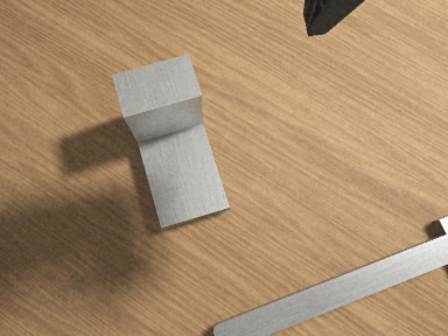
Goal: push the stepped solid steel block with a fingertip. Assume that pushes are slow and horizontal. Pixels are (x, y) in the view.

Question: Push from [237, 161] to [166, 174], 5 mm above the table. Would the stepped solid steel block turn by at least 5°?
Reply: Yes
